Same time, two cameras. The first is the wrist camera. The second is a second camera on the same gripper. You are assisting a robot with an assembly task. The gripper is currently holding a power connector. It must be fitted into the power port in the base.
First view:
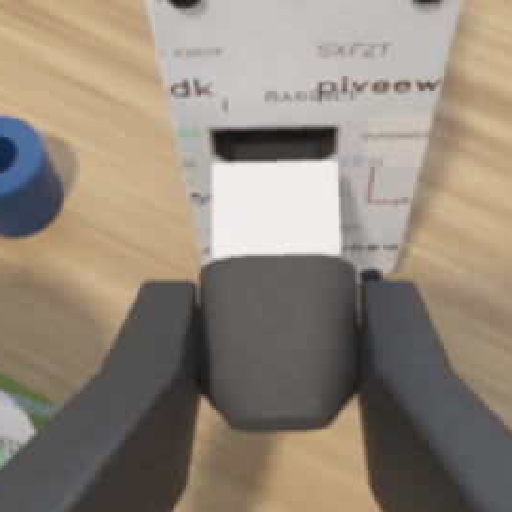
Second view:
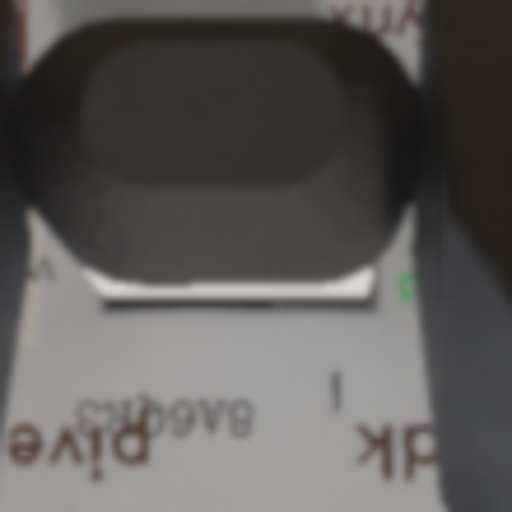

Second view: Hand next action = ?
It's lined up and straight, so slide it straight in.
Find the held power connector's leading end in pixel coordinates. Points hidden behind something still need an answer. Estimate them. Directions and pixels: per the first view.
(275, 180)
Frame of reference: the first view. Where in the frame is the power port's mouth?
(274, 148)
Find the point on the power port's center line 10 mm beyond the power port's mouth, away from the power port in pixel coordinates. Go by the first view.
(275, 198)
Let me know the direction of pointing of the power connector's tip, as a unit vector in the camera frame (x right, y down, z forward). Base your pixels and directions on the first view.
[-0.03, -0.92, 0.38]
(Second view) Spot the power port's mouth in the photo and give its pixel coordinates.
(239, 226)
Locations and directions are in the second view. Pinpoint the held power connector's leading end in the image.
(235, 218)
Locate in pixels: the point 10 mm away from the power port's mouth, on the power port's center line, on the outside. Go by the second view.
(235, 209)
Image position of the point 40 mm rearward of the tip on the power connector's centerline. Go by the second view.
(214, 124)
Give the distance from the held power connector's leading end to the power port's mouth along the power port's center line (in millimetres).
6.5 mm
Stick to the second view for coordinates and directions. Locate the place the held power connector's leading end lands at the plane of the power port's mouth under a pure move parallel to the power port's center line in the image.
(238, 229)
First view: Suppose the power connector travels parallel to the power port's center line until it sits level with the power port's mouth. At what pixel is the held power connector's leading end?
(275, 148)
